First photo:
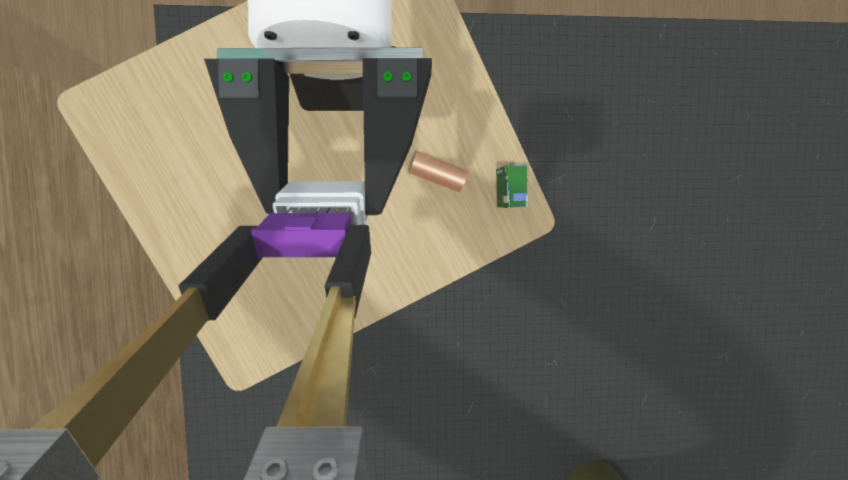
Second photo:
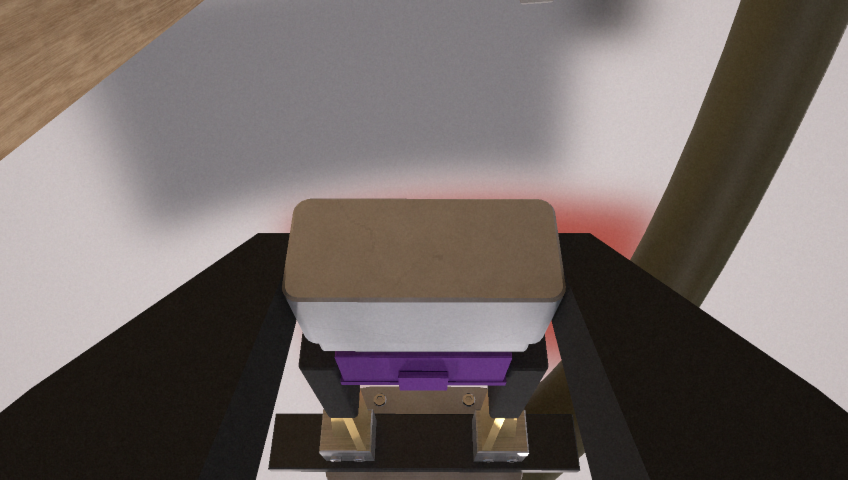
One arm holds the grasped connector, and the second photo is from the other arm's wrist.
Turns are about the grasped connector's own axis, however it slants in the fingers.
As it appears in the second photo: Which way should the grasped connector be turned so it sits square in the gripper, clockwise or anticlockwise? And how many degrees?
0°
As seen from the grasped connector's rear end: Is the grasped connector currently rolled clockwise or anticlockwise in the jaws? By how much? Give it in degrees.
0°
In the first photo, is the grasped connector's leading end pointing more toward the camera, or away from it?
Away
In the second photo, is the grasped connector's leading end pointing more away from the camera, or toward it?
Toward
